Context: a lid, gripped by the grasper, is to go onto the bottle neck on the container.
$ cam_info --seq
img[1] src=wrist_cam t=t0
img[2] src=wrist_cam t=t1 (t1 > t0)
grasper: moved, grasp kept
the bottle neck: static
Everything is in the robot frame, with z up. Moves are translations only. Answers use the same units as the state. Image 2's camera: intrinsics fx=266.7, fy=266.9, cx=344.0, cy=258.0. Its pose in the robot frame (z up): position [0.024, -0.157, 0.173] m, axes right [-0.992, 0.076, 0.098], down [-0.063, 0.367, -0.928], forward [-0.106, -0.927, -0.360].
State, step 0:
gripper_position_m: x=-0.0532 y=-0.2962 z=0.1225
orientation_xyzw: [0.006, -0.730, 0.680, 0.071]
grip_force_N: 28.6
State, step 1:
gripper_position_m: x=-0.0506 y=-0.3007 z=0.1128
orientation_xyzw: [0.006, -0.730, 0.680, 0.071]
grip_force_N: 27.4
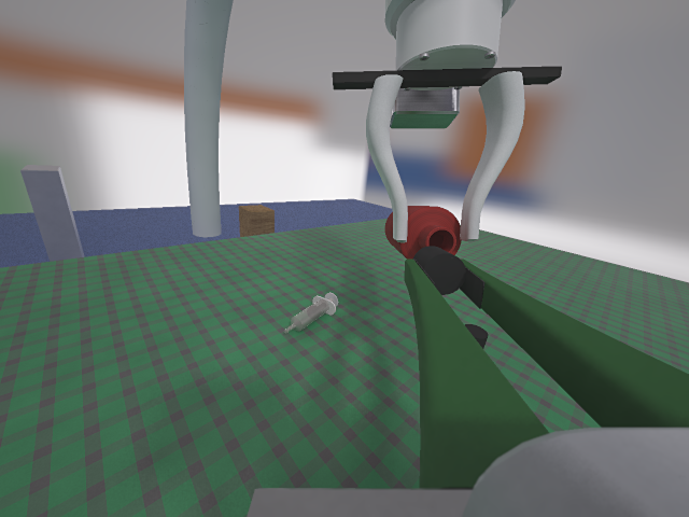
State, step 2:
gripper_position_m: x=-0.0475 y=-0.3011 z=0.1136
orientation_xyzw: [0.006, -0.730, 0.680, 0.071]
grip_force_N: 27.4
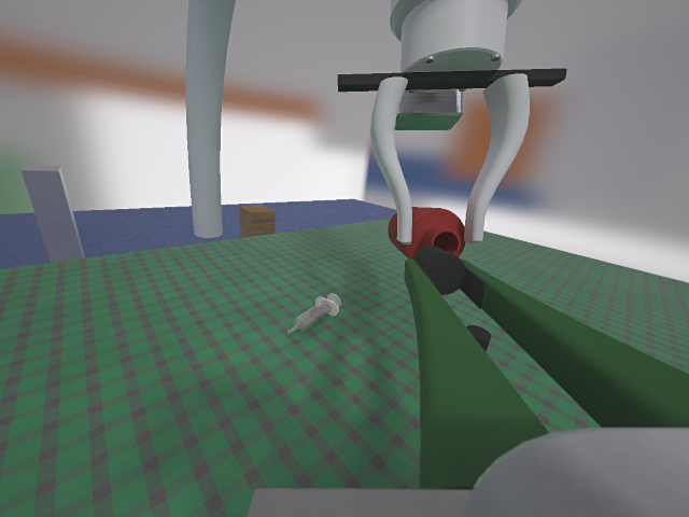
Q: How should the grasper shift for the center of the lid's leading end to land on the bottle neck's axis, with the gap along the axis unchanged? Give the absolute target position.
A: x=-0.0555 y=-0.3025 z=0.1267
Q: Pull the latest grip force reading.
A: 27.4 N
